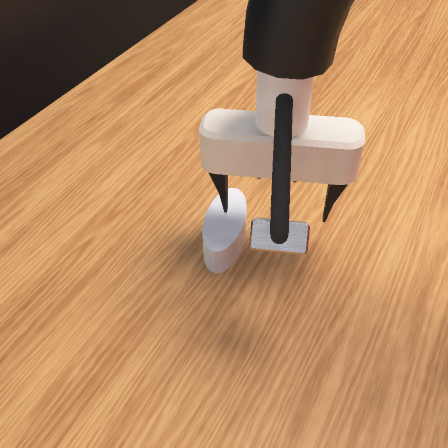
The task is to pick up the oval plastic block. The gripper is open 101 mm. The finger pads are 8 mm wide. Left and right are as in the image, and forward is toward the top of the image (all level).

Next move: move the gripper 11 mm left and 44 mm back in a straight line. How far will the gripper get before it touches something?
All the way
